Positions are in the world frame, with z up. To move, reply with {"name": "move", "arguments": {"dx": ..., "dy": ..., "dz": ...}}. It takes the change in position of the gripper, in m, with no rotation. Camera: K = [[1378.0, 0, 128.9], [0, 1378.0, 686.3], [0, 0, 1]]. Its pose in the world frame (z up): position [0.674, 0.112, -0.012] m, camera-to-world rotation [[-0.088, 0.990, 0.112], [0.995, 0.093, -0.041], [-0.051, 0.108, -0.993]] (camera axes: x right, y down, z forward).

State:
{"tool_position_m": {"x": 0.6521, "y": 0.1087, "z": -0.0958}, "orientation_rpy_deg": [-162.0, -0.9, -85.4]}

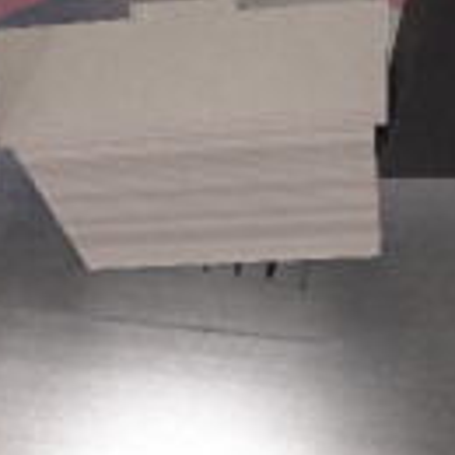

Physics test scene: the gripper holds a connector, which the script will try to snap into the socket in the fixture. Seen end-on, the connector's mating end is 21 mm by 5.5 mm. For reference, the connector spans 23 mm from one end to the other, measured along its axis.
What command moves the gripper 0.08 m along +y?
{"name": "move", "arguments": {"dx": 0.0000, "dy": 0.0800, "dz": 0.0000}}
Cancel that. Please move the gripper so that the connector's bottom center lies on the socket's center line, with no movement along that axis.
{"name": "move", "arguments": {"dx": -0.0030, "dy": -0.0036, "dz": 0.0000}}
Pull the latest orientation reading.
[-162.0, -0.9, -85.4]
